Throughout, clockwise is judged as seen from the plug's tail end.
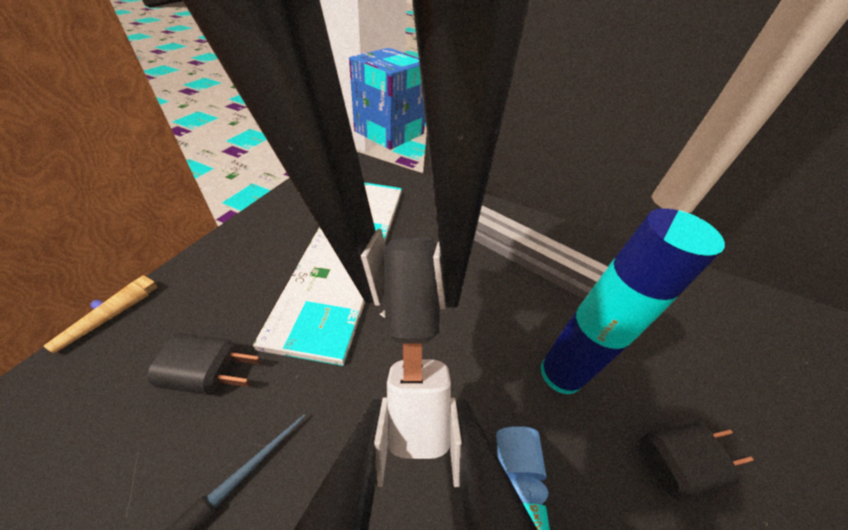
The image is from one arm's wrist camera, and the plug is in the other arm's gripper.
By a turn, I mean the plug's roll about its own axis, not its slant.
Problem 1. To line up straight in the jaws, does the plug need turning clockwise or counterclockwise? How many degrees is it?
14° clockwise
